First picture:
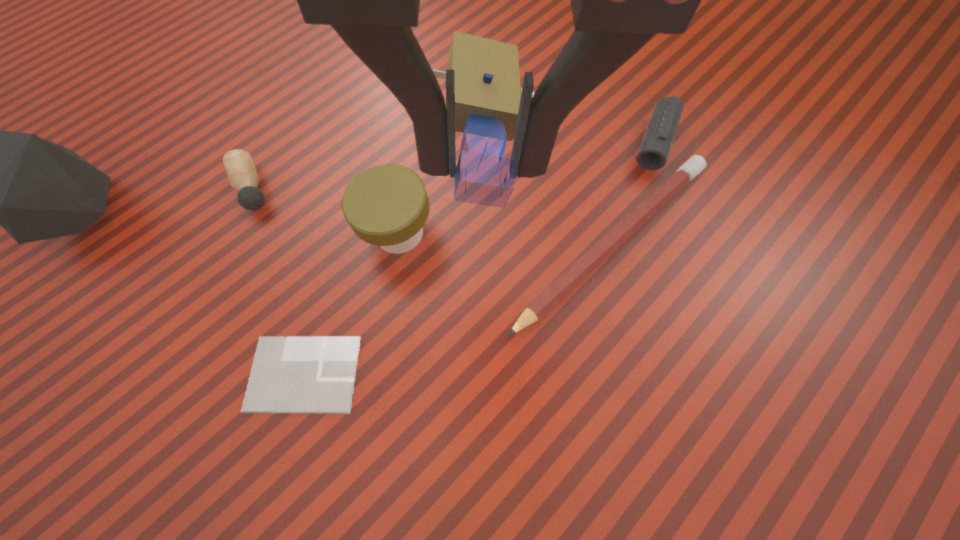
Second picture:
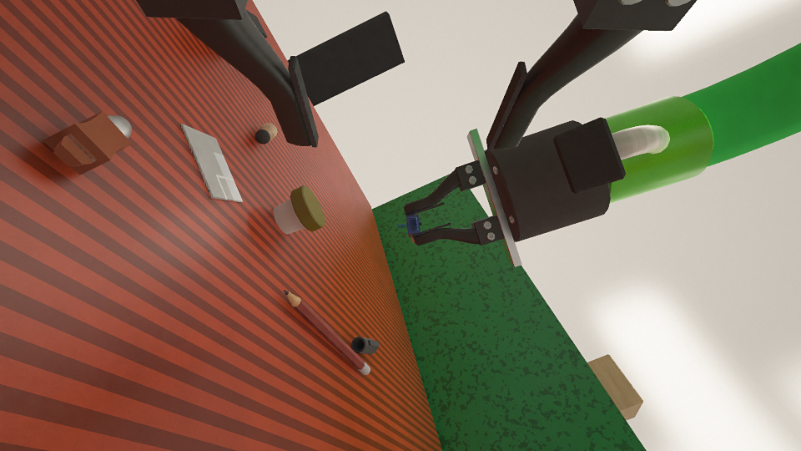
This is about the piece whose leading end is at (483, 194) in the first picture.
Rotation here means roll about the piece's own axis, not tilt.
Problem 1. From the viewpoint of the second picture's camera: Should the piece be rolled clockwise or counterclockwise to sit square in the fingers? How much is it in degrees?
Counterclockwise, 12 degrees
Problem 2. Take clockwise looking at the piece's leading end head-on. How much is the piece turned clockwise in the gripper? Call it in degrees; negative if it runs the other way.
12
